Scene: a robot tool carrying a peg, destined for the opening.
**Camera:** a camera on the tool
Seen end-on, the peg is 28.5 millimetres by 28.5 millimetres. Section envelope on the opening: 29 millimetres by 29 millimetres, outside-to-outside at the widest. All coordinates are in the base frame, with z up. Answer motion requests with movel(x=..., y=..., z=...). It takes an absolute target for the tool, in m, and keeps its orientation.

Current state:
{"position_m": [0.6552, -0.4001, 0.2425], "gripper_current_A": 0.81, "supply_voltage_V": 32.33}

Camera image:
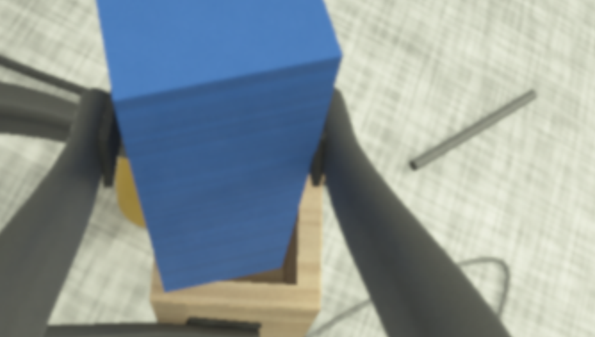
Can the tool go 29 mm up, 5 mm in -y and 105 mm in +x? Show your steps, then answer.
Now at [0.6552, -0.4001, 0.2425]
Move by [0.1050, -0.0050, 0.0290]
x: 0.6552 + 0.1050 = 0.7602
y: -0.4001 - 0.0050 = -0.4051
z: 0.2425 + 0.0290 = 0.2715
Final answer: movel(x=0.7602, y=-0.4051, z=0.2715)
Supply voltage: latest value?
32.33 V
